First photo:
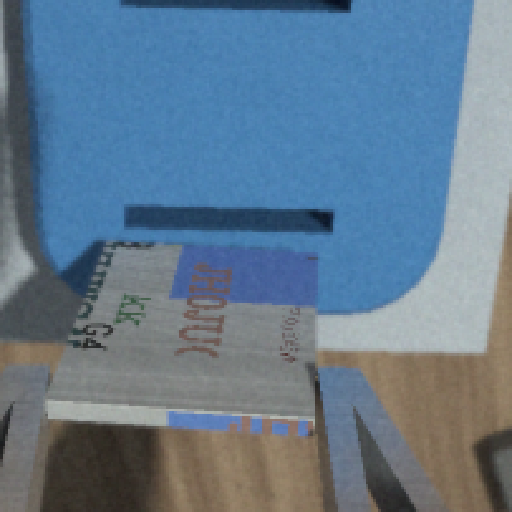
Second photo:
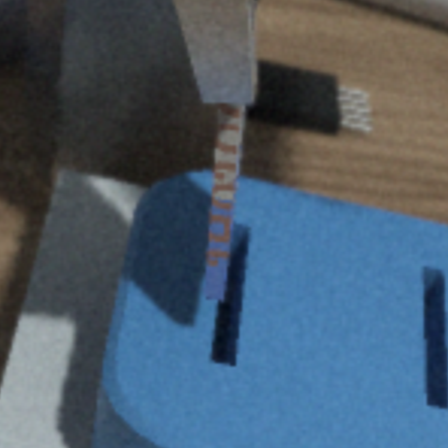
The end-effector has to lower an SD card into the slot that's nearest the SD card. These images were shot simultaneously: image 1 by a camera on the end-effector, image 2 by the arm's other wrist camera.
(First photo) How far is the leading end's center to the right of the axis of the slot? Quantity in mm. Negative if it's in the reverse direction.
-2.0

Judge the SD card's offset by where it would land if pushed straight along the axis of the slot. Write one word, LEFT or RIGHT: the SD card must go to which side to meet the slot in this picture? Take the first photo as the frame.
RIGHT

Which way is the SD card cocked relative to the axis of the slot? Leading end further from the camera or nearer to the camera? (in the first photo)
nearer

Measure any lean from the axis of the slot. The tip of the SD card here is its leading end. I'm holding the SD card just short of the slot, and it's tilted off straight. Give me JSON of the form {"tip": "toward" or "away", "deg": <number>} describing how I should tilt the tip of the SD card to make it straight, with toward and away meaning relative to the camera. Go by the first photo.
{"tip": "away", "deg": 6.0}

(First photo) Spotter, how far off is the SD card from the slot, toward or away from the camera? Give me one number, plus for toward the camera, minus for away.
-2.2 mm

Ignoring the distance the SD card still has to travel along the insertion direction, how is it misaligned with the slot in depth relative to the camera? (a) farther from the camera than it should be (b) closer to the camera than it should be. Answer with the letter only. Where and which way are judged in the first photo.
a
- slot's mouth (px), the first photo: (228, 219)
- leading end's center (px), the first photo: (211, 254)
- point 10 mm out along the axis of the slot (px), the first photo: (229, 249)
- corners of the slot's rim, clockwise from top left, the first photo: (123, 205), (334, 210), (332, 233), (124, 228)
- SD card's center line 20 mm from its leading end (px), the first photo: (193, 347)
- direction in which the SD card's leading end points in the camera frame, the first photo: [0.09, -0.56, 0.83]
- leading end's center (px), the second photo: (221, 237)
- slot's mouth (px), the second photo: (231, 290)
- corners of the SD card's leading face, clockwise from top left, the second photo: (220, 180), (237, 182), (223, 302), (203, 299)
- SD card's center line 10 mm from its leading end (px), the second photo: (228, 158)
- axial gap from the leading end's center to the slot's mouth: 5.6 mm
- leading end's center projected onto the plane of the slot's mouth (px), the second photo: (213, 275)
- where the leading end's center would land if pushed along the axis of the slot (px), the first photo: (212, 237)

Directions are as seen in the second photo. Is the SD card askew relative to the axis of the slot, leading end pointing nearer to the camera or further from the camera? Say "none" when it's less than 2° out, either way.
nearer

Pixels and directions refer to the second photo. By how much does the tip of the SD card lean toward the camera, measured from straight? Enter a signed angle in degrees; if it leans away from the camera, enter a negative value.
4.4°

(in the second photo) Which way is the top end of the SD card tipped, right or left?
It's tipped left.

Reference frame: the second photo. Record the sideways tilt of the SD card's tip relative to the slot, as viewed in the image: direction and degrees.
Right, 6.4°
